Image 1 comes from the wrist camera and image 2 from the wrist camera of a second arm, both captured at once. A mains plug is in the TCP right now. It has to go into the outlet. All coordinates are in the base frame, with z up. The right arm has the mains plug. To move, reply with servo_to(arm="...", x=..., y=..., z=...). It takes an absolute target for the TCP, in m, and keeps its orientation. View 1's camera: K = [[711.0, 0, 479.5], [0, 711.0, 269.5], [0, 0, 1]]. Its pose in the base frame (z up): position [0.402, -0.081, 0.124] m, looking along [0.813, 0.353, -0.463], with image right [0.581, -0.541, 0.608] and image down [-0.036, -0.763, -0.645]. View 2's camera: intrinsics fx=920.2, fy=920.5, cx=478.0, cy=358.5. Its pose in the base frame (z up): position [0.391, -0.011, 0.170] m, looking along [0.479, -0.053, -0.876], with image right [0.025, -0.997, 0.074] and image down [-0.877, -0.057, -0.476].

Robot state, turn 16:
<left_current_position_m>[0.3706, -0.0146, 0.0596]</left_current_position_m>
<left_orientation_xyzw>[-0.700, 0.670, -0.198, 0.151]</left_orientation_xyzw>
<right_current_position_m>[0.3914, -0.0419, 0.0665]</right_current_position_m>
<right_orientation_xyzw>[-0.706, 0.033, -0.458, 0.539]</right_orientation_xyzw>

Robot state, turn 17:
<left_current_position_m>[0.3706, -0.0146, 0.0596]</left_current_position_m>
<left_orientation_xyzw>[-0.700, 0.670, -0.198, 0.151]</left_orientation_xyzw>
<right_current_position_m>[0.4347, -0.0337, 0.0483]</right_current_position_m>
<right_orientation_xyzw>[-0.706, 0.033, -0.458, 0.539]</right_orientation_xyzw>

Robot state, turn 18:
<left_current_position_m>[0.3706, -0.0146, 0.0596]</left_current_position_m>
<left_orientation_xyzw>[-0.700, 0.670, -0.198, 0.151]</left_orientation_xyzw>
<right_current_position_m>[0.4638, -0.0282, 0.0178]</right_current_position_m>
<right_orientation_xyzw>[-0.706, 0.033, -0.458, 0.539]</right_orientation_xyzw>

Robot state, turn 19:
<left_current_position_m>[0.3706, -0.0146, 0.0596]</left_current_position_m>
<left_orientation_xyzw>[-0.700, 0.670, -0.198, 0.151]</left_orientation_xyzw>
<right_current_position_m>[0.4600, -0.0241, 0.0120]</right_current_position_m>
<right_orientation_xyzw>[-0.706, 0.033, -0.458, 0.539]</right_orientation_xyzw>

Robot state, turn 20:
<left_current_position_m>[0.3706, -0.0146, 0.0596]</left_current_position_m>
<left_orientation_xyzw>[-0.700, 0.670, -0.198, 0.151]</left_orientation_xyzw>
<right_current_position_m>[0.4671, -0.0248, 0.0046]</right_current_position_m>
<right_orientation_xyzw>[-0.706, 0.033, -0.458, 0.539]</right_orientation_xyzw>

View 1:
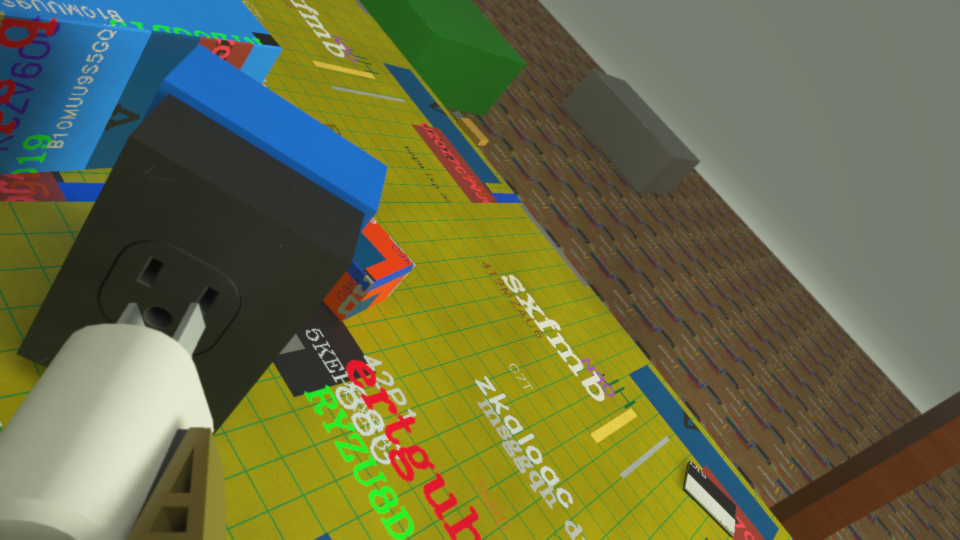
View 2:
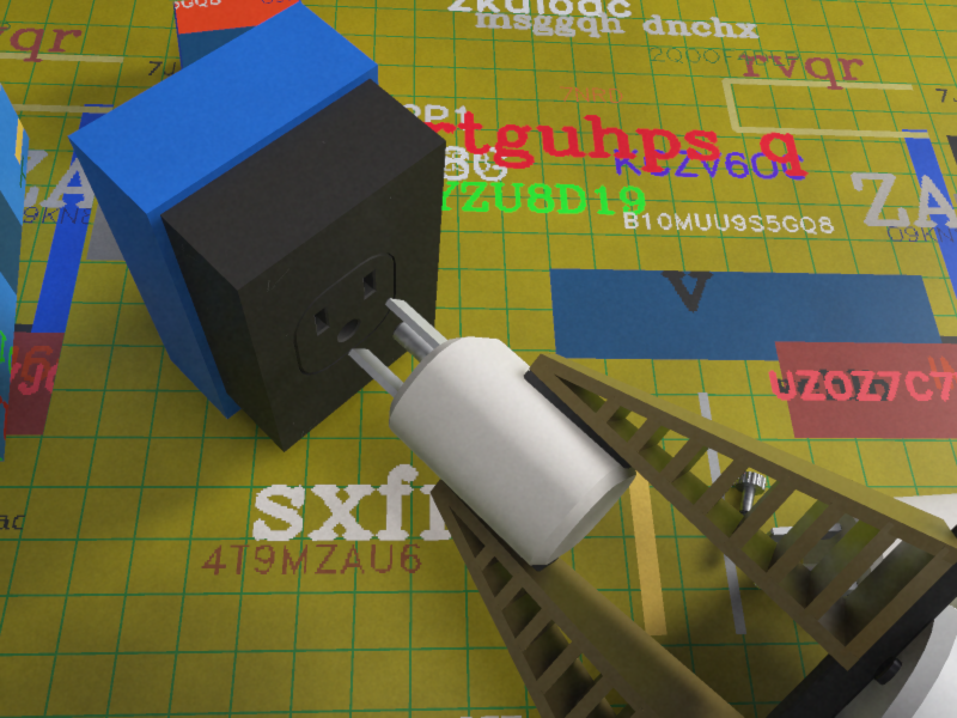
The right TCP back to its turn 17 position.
servo_to(arm="right", x=0.4347, y=-0.0337, z=0.0483)
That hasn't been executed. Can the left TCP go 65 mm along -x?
servo_to(arm="left", x=0.3056, y=-0.0146, z=0.0596)
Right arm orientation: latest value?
[-0.706, 0.033, -0.458, 0.539]
